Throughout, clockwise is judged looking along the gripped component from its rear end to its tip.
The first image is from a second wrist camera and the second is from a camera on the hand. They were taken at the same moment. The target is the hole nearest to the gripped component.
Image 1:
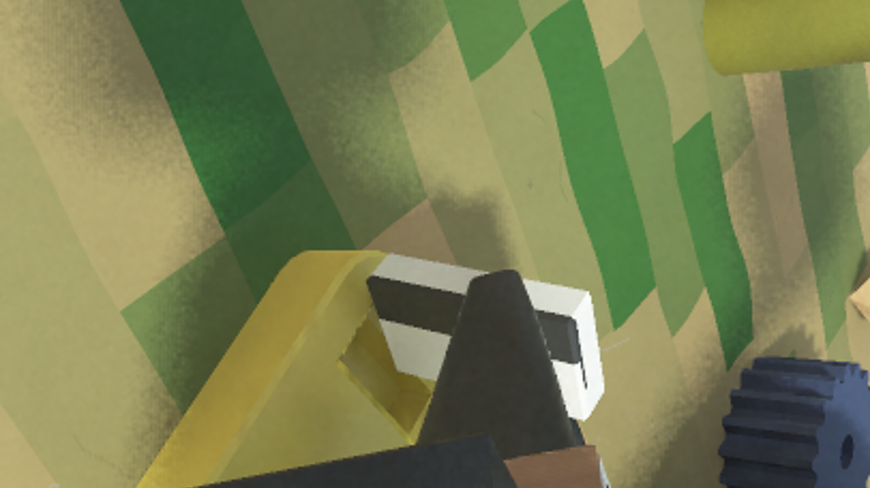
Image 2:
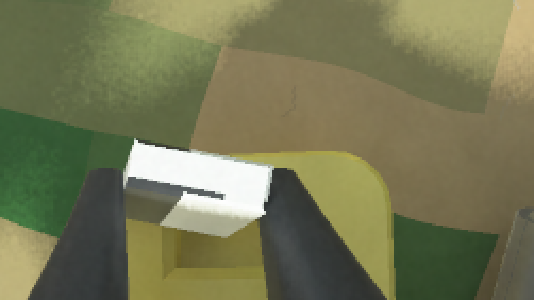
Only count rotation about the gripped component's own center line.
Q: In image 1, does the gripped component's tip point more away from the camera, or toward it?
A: away
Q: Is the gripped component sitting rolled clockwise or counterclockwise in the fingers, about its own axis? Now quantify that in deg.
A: clockwise, 11°
